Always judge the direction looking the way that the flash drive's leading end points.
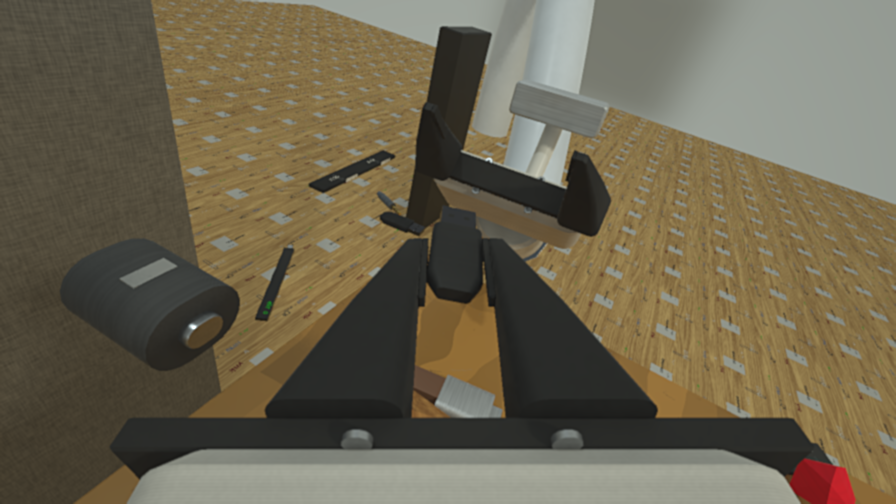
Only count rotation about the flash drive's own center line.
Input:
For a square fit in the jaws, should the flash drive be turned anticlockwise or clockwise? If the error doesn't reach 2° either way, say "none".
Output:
Anticlockwise

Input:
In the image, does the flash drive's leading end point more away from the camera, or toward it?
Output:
Away
